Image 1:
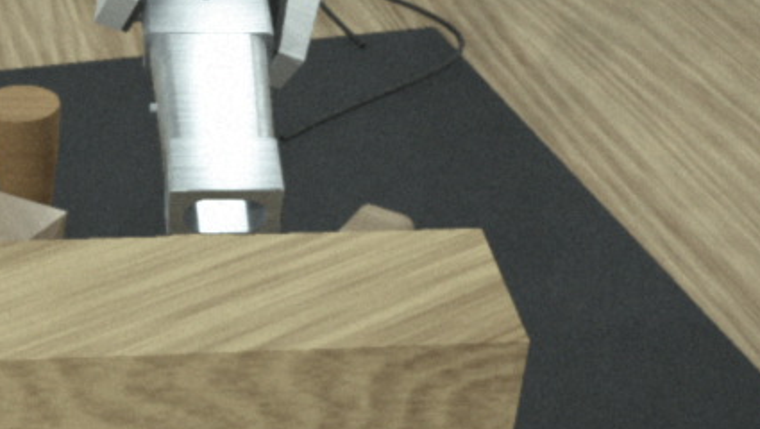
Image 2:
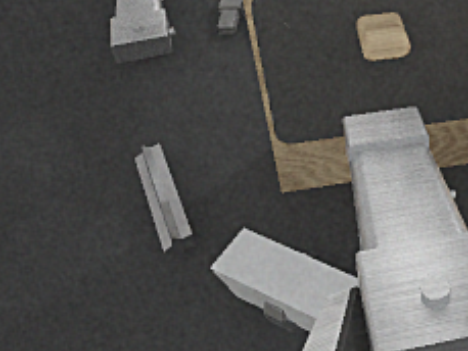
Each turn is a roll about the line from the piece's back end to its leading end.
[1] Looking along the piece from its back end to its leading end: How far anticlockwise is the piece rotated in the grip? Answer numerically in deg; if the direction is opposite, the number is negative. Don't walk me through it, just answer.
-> -21

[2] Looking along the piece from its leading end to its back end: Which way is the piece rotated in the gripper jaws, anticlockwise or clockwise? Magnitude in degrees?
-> anticlockwise, 21°

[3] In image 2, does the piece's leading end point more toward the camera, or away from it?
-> away

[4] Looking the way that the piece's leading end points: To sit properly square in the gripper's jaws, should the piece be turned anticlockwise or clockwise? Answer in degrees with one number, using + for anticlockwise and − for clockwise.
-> 21
